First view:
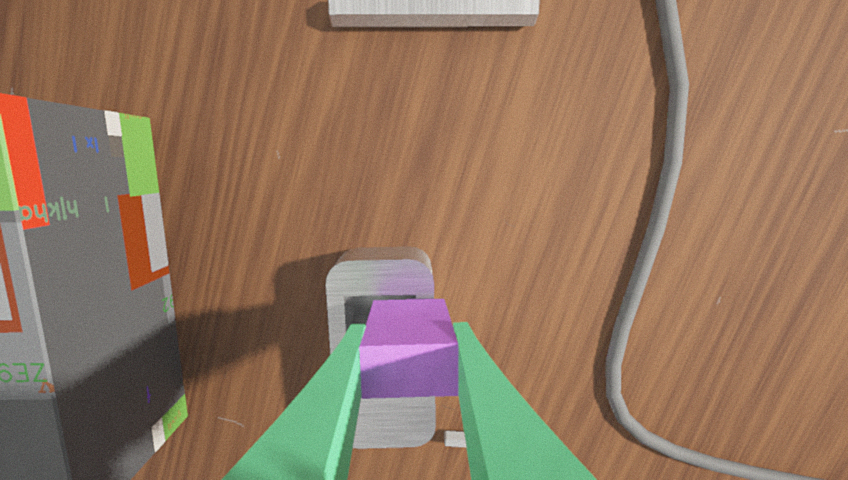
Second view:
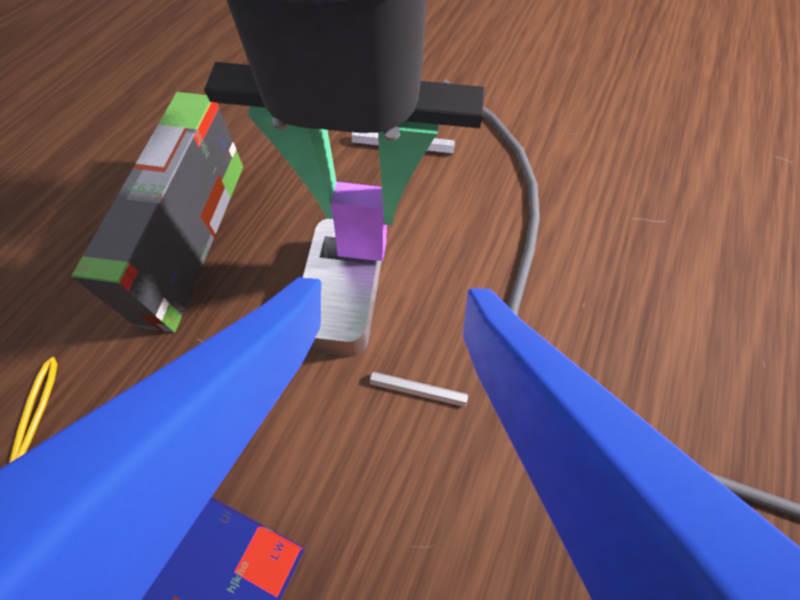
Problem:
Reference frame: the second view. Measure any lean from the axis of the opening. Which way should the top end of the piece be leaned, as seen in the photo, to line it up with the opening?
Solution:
Left
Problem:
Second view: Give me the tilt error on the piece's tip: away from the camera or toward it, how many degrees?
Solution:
Toward the camera, 3°
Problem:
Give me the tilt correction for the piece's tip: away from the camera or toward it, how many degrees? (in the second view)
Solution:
Away from the camera, 3°
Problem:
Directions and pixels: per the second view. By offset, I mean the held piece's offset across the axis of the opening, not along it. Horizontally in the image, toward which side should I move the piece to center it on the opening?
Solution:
The left.
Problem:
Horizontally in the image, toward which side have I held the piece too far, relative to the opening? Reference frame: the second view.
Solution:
The right.
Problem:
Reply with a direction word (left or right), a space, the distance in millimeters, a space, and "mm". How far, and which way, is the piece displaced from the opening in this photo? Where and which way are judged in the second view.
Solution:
right 9.2 mm
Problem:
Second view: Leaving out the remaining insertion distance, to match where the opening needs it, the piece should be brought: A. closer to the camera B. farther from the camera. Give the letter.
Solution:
B
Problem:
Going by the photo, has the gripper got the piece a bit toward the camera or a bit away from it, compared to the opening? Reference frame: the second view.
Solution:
A bit toward the camera, 3.0 mm.
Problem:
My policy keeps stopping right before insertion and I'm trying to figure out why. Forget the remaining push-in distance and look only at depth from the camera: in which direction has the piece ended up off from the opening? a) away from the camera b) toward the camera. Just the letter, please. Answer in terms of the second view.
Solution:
b
